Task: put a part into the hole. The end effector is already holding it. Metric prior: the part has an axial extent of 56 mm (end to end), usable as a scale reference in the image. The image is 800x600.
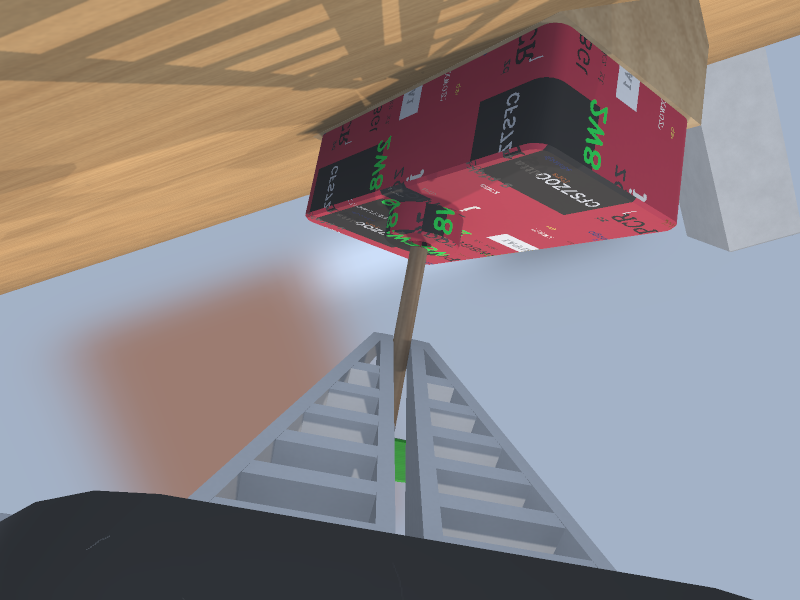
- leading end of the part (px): (419, 248)
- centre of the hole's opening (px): (421, 244)
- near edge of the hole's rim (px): (421, 241)
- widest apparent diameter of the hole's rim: 21 px
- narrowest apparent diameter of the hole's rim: 6 px
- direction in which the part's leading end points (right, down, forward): [0.18, -0.96, 0.19]
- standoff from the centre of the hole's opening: 1.2 mm
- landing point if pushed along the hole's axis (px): (420, 244)
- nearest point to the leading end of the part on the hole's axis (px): (420, 248)
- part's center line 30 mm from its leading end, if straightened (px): (397, 367)
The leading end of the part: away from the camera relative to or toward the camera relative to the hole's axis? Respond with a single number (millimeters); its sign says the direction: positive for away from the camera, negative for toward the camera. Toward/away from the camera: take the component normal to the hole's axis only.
0.0
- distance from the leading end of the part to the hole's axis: 0.3 mm
